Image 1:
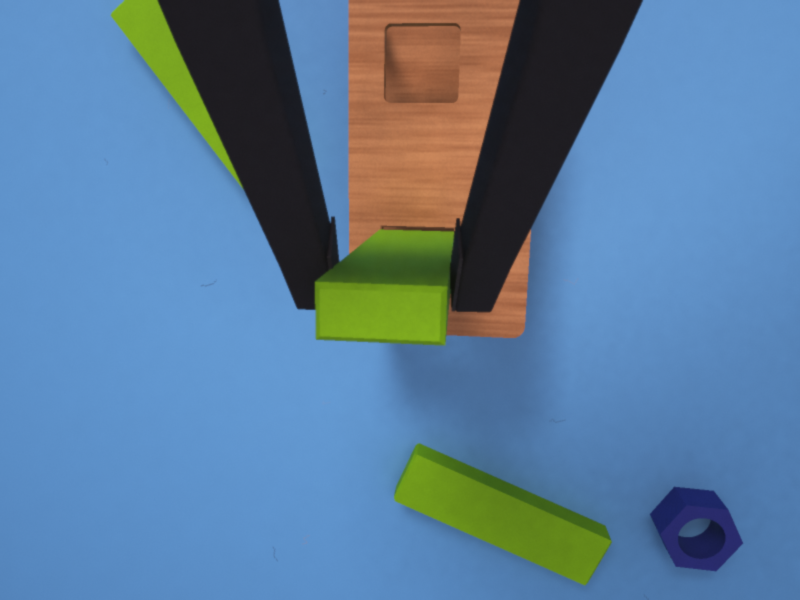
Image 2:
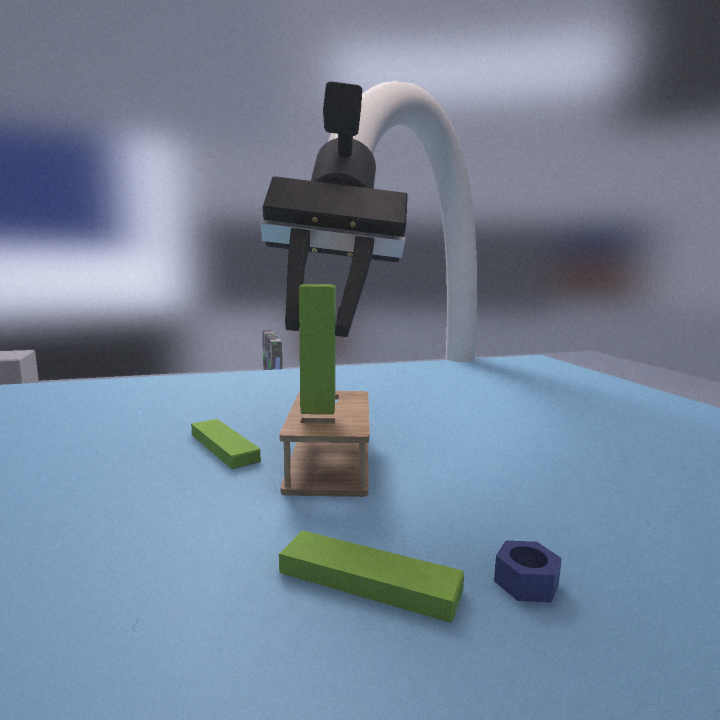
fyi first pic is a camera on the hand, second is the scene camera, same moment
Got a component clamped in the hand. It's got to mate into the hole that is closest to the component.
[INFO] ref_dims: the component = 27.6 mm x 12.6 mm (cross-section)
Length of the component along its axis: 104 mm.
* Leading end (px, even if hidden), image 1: (416, 247)
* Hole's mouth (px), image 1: (417, 244)
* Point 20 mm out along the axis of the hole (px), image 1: (413, 252)
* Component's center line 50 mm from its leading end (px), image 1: (403, 270)
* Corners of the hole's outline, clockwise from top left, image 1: (381, 227), (454, 228), (453, 262), (381, 260)
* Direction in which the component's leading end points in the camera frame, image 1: [0.11, -0.21, 0.97]
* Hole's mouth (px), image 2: (317, 420)
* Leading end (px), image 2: (318, 412)
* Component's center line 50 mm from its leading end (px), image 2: (317, 352)
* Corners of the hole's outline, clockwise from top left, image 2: (302, 417), (335, 418), (334, 423), (300, 422)
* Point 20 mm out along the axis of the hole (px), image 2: (317, 397)
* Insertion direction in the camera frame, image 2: [-0.01, 0.98, 0.21]
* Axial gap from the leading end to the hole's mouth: 7.2 mm
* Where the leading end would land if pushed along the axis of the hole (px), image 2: (318, 420)
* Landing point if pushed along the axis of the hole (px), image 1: (417, 244)
